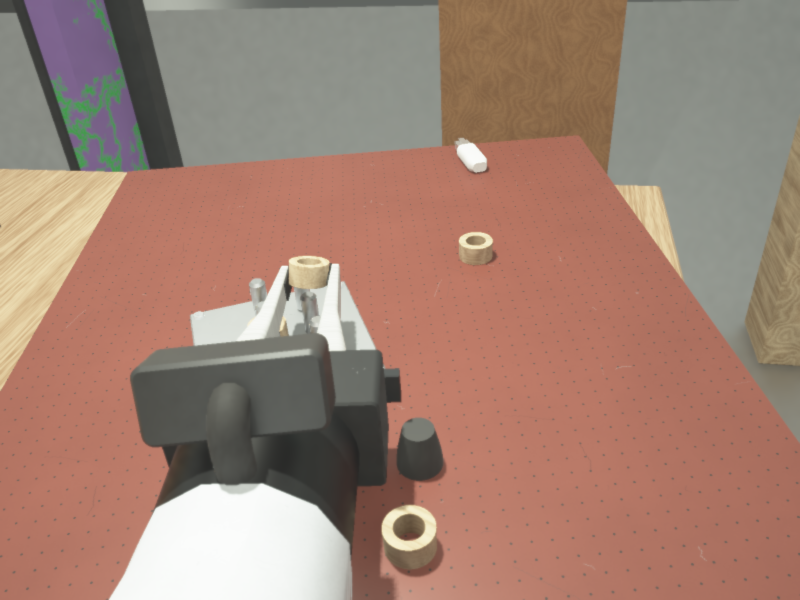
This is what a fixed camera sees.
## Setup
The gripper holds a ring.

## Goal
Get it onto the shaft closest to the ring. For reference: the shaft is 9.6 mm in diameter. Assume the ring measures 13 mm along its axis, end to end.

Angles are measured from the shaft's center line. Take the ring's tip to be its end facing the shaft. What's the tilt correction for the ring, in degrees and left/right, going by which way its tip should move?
10° right

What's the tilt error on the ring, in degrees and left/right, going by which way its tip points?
10° left

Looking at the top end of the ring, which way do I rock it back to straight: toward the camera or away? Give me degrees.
Toward the camera, 14°

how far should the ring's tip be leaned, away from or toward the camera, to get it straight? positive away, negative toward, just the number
+14°

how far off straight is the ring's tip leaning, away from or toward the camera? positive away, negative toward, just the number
-14°

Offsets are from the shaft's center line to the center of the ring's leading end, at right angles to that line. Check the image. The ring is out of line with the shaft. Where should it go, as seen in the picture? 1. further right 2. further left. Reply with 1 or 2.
2
